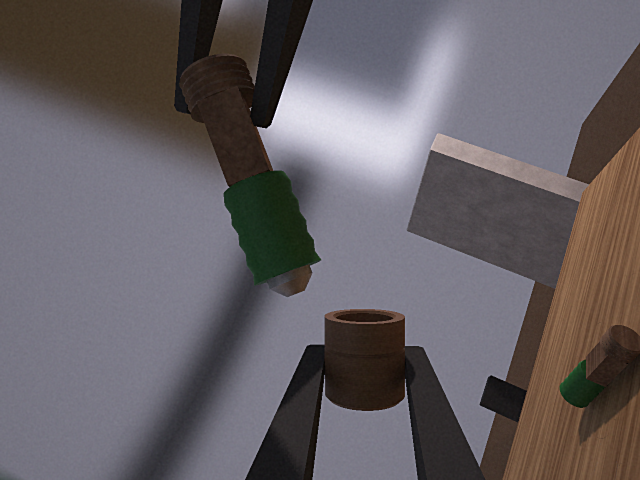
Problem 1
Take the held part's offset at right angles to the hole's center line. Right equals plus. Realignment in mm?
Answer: 21.0 mm

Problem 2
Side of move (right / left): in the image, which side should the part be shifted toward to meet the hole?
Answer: Right

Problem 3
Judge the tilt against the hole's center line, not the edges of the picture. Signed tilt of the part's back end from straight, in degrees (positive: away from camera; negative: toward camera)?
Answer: +7°

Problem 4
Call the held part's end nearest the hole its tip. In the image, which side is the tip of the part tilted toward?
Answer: Right

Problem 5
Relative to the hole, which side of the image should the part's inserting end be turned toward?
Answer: Left

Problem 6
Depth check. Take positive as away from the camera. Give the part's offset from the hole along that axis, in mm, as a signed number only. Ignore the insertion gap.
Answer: +16.8

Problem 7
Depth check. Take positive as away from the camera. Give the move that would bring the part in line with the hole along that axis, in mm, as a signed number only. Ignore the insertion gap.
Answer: -16.8
